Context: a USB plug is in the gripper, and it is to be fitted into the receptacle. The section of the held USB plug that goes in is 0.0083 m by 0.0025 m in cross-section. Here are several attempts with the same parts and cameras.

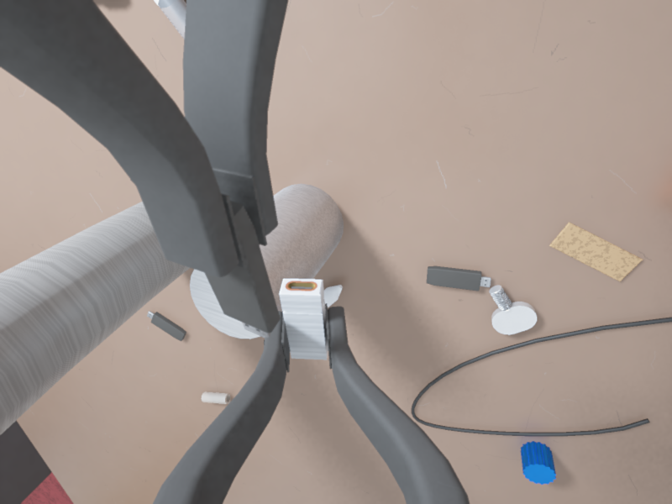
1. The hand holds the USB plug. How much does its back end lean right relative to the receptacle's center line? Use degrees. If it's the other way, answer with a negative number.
-3

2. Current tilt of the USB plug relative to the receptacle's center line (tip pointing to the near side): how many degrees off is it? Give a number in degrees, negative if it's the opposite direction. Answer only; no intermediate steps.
-9

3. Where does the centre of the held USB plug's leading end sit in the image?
(257, 330)

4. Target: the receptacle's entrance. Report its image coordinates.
(301, 286)

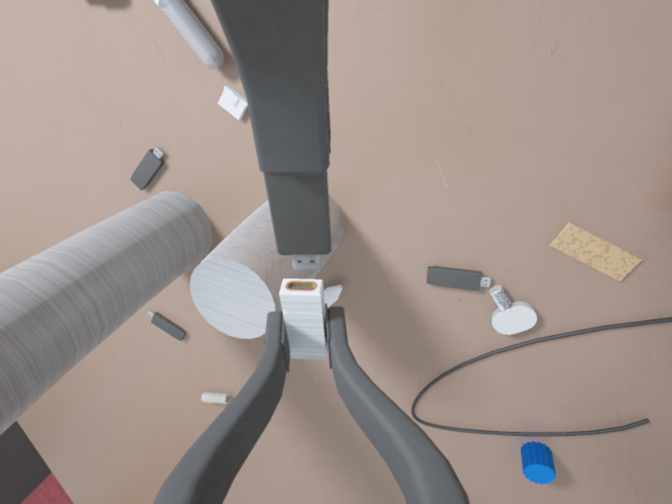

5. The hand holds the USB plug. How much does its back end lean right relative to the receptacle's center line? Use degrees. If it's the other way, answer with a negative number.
0

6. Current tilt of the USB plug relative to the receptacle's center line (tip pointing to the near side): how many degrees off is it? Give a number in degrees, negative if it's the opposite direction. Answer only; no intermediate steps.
-2

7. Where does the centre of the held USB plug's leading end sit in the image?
(307, 267)

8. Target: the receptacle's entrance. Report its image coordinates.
(301, 286)

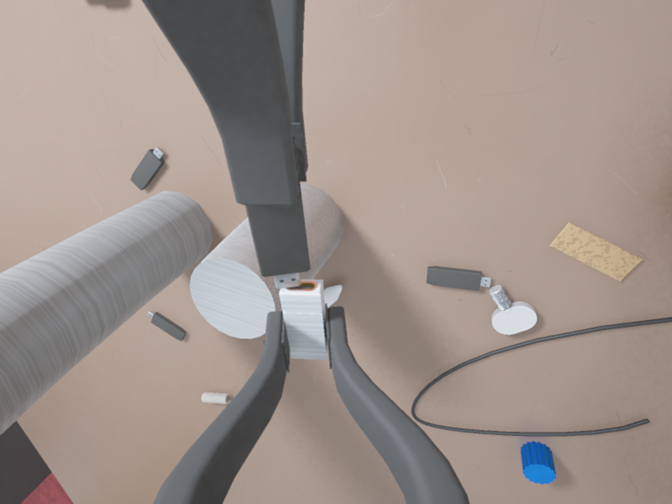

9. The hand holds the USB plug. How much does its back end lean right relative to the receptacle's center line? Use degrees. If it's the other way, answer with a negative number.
0

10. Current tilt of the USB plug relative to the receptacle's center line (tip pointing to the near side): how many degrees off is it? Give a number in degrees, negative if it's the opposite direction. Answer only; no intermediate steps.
0

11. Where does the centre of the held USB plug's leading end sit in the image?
(288, 285)

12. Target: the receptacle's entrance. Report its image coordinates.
(301, 286)

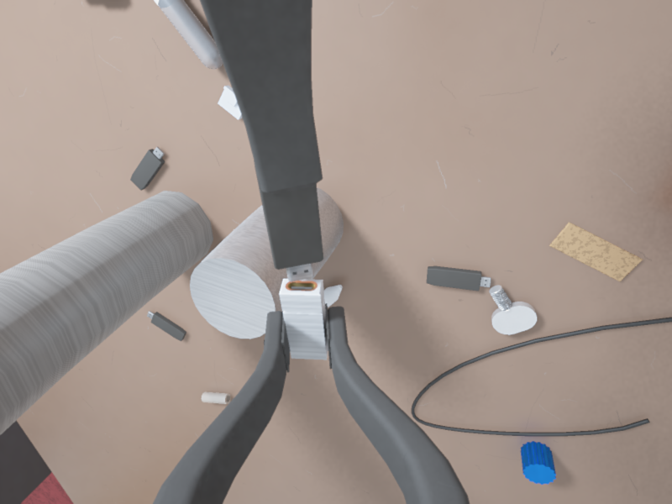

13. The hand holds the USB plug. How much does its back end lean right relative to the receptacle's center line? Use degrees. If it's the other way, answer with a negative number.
0

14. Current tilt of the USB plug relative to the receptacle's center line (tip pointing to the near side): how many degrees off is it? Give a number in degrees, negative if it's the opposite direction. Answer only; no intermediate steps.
+2

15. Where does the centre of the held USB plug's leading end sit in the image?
(301, 277)

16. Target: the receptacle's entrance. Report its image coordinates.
(301, 286)
